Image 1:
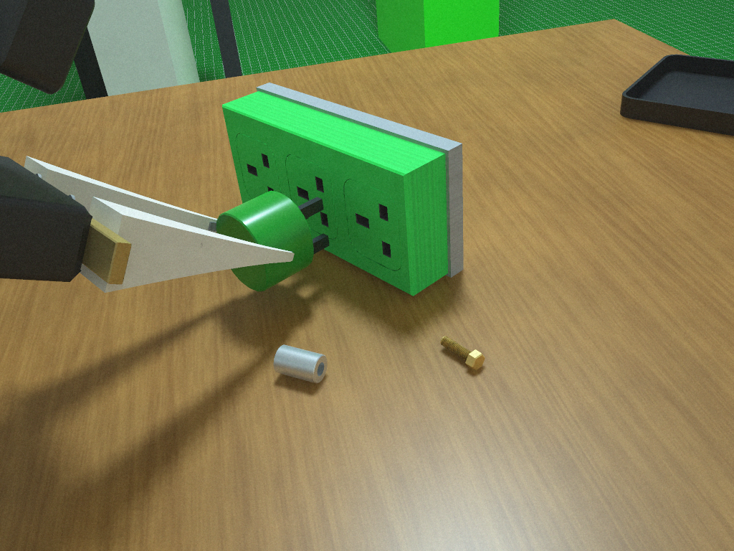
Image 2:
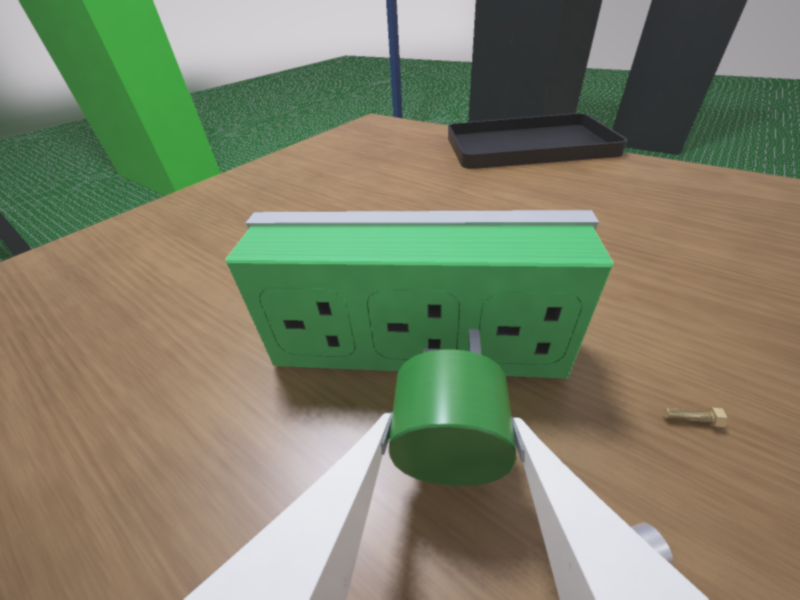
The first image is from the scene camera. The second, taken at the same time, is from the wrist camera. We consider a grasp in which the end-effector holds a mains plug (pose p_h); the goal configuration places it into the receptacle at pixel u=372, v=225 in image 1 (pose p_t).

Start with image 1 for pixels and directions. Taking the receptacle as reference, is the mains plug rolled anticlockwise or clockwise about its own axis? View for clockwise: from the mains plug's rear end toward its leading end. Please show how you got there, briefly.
Across its leading end, its midline runs from (308, 192) to (316, 238)
Matched to the receptacle, that would run from (309, 193) to (316, 238)
So it's rolled about 2° anticlockwise
=> anticlockwise
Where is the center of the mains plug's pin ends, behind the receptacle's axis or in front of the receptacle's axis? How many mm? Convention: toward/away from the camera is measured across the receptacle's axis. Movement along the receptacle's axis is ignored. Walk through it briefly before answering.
Image 1: leading end at (312, 216), receptacle at (372, 225)
Image 2: leading end at (450, 351), receptacle at (525, 331)
Let g be the gap along the axis, d the offset away from image 1's camera, and s the offset downward in image 1
s ≈ -19.0 mm
In image 1 it looks 25.7 mm out along the axis: 0.82 g + 0.57 d + 0.02 s = 25.7
In image 2 it looks -32.1 mm across the axis (right is positive): -0.95 d + 0.32 s = -32.1
Solving: g = 12.8 mm, d = 27.4 mm
=> 27.4 mm behind
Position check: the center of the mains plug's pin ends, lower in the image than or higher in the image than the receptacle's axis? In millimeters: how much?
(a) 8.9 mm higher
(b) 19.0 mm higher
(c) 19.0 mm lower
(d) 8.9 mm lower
b
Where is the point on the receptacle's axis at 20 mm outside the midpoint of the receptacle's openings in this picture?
(343, 241)
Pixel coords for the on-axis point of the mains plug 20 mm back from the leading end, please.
(283, 231)
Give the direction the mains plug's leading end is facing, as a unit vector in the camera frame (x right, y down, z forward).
[0.73, -0.44, 0.53]
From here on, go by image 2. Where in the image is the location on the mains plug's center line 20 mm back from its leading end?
(450, 390)
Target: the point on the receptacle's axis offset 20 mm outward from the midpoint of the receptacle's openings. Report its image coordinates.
(533, 367)
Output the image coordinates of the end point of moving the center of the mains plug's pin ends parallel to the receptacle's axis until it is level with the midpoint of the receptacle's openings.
(450, 330)
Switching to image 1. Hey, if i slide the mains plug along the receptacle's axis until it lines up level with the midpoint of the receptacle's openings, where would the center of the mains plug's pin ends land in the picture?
(330, 207)
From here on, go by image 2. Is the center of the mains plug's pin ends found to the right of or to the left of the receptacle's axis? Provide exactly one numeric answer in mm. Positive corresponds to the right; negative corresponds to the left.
-33.0
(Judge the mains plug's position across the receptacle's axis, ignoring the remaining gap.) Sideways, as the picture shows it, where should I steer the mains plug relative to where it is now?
Further right
